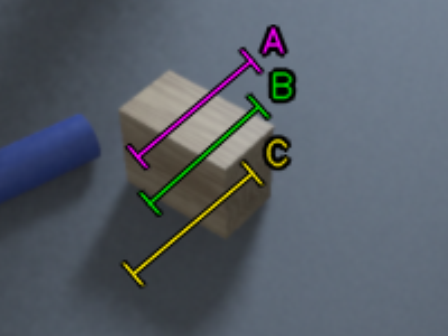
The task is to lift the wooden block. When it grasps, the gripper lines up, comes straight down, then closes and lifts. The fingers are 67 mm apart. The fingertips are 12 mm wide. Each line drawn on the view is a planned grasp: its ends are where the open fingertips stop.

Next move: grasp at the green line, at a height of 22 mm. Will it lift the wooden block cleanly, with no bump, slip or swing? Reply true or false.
true
